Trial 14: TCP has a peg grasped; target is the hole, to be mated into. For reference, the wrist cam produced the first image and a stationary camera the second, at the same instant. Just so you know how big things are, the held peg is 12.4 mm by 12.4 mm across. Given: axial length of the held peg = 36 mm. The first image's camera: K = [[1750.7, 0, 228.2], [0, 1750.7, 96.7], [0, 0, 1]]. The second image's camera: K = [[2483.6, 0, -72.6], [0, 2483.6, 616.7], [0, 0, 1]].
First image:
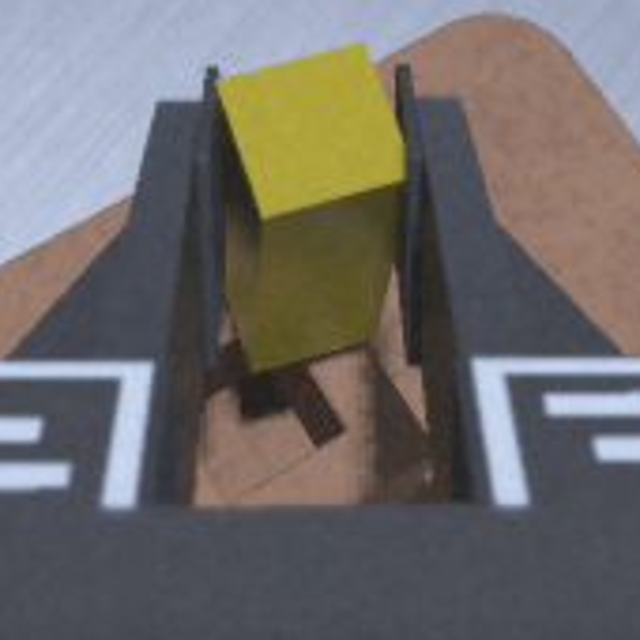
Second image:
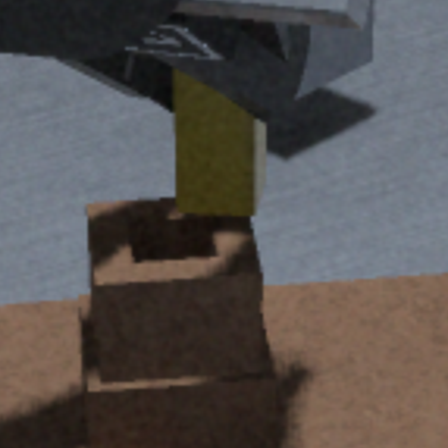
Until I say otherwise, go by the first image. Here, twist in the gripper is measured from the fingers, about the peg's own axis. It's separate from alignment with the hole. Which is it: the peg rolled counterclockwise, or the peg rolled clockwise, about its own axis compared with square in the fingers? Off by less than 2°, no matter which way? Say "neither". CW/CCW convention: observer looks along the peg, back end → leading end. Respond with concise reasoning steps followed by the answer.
Across its leading end, its midline runs from (231, 314) to (355, 279)
Square in the fingers, that would run from (229, 296) to (358, 297)
So it's rolled about 17° counterclockwise
Answer: counterclockwise
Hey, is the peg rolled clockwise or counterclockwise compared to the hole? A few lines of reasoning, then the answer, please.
Across its leading end, its midline runs from (231, 314) to (355, 279)
Matched to the hole, that would run from (238, 328) to (348, 265)
So it's rolled about 14° clockwise
Answer: clockwise
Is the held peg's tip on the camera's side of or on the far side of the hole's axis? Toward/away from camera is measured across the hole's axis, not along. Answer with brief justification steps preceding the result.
The first image: leading end at (293, 296), hole at (252, 405)
The second image: leading end at (221, 196), hole at (172, 237)
Let g be the gap along the axis, d the offset away from the first image's camera, and s the offset to the right in the first image
s ≈ 1.9 mm
In the first image it looks 10.8 mm out along the axis: 0.27 g + 0.96 d - 0.02 s = 10.8
In the second image it looks 6.1 mm out along the axis: 0.87 g + 0.39 d - 0.31 s = 6.1
Solving: g = 3.0 mm, d = 10.4 mm
Answer: far side
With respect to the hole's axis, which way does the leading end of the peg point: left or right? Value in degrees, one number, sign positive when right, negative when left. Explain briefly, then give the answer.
Leading end at (293, 296)
30 mm back along its center line: (310, 159)
If it were straight, that would be at (320, 173)
The difference has a component of 12.2 px left
At about 12.49 px/mm, that's 12.2 / 12.49 = 1.0 mm
Its back end leans asin(1.0 / 30) = 2° that way, so its leading end points right
Answer: 2
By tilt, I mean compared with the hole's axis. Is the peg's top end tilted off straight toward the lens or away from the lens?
Away from the lens, 2 degrees.
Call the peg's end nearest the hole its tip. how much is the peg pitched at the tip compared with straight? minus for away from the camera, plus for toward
+2°
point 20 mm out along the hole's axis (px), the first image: (263, 340)
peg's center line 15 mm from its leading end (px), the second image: (220, 108)
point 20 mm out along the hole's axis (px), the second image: (169, 122)
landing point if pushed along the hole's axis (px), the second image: (221, 213)
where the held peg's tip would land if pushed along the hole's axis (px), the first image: (291, 307)
